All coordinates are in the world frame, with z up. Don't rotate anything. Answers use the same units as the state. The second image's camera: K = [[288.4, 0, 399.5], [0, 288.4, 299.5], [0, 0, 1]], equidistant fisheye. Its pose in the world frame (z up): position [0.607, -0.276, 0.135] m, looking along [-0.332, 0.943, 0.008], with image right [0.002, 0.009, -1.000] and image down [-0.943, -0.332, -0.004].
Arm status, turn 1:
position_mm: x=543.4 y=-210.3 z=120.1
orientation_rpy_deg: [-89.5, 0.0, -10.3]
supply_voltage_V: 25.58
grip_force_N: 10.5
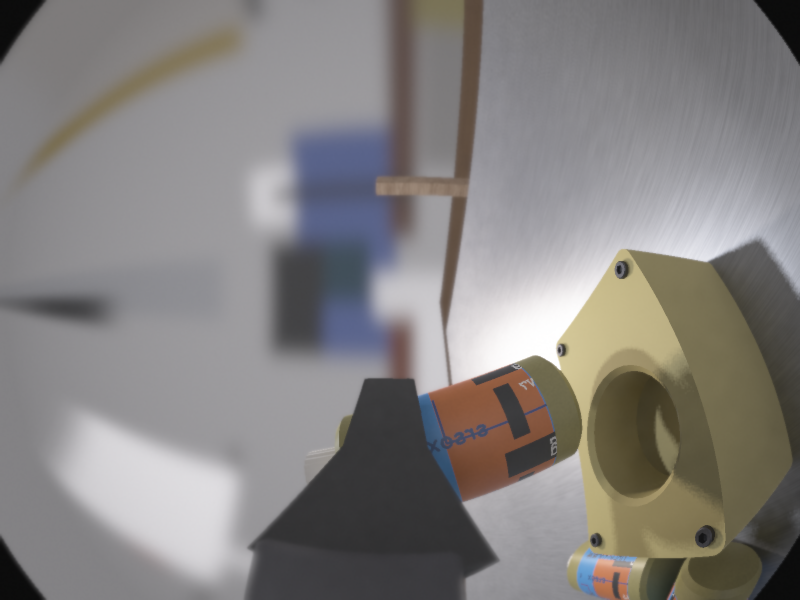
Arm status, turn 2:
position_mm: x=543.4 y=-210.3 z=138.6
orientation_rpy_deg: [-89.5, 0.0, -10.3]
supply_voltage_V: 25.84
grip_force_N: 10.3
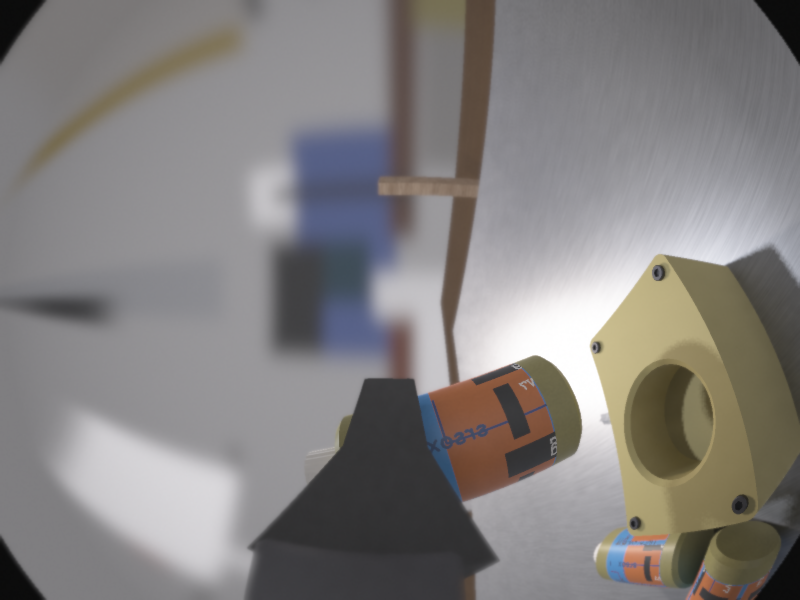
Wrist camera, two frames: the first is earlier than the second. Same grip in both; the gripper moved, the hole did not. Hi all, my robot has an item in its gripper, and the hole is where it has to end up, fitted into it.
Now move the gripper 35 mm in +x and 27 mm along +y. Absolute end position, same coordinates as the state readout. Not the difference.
x=578.4 y=-183.3 z=138.6
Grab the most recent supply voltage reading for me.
25.84 V
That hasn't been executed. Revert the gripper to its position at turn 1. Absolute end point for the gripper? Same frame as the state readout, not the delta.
x=543.4 y=-210.3 z=120.1
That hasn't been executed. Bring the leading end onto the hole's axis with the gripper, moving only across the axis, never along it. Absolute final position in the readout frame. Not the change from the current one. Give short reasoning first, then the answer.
Now at x=543.4 y=-210.3 z=138.6
Move by x=-3.0 y=-16.8 z=0.0
x: 543.4 - 3.0 = 540.4
y: -210.3 - 16.8 = -227.1
z: 138.6 + 0.0 = 138.6
=> x=540.4 y=-227.1 z=138.6
